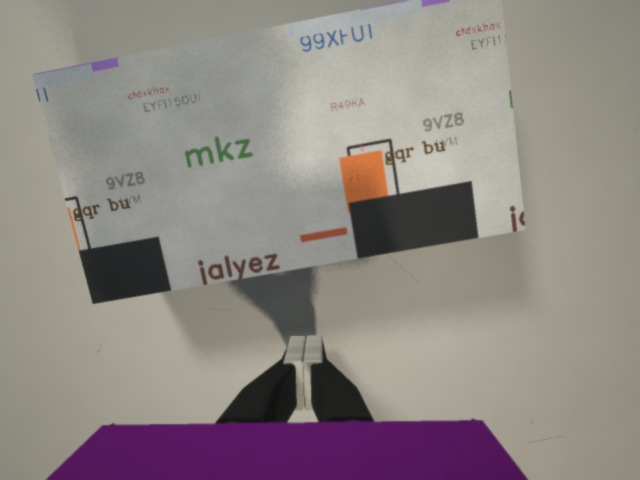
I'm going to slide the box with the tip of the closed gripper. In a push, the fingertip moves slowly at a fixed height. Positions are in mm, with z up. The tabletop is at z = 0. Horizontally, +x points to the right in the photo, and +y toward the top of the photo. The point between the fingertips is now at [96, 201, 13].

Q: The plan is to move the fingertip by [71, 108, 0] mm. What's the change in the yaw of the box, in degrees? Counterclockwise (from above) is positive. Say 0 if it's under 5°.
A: 26

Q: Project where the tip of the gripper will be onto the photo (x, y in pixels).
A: [454, 140]

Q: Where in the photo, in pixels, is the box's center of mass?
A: [289, 163]

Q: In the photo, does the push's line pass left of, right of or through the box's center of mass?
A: Right of it
